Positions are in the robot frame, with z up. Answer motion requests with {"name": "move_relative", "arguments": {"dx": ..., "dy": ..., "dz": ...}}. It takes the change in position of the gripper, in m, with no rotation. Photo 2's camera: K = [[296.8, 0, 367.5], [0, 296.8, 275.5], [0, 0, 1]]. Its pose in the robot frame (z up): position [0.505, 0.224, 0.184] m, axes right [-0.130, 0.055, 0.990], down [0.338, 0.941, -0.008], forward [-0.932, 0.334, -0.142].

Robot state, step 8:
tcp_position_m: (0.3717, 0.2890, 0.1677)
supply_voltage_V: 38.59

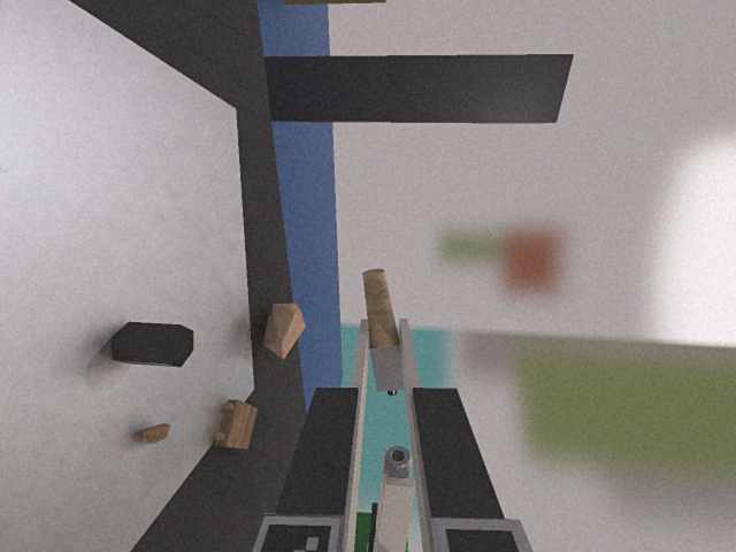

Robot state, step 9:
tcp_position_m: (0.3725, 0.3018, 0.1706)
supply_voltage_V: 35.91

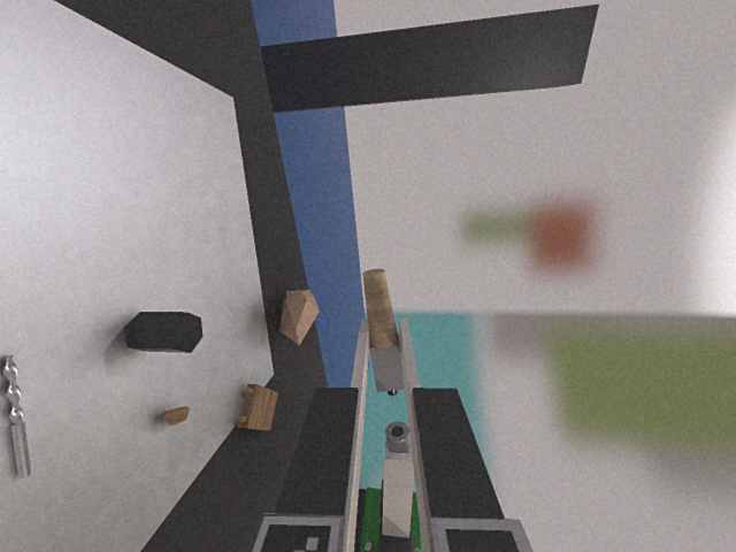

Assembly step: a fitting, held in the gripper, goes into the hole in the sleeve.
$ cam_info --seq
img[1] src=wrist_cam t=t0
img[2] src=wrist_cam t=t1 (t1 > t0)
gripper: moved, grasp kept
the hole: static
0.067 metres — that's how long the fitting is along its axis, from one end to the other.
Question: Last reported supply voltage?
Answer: 35.91 V
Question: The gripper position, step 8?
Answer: (0.3717, 0.2890, 0.1677)
